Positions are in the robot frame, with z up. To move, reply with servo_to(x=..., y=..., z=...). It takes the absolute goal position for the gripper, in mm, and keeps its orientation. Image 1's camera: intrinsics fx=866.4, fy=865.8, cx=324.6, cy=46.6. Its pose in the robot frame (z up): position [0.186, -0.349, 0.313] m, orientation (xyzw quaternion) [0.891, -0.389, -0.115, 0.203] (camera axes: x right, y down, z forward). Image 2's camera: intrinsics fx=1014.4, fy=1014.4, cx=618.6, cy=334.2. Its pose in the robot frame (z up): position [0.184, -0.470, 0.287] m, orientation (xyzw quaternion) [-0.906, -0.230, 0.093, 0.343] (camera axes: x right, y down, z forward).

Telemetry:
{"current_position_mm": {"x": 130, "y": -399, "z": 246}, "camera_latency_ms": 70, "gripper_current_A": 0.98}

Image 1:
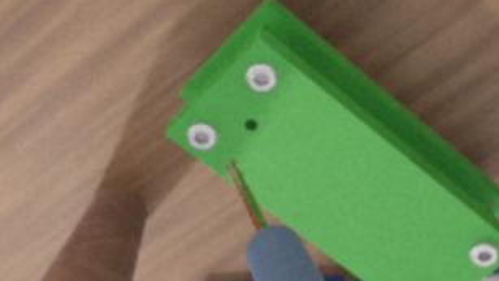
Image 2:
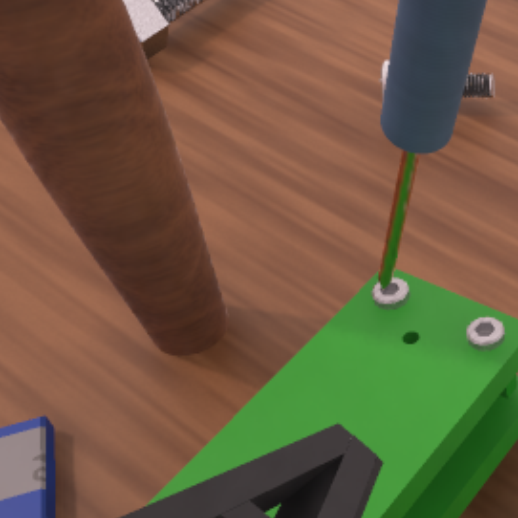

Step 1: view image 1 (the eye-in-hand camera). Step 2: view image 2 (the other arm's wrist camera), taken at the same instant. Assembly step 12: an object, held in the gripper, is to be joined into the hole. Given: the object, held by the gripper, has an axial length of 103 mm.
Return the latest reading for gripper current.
0.98 A
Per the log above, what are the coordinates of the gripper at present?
{"x": 130, "y": -399, "z": 246}
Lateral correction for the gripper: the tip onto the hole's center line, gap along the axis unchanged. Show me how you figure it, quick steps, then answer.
Now at {"x": 130, "y": -399, "z": 246}
Move by {"x": 4, "y": -1, "z": 0}
x: 130 + 4 = 134
y: -399 - 1 = -400
z: 246 + 0 = 246
Answer: servo_to(x=134, y=-400, z=246)
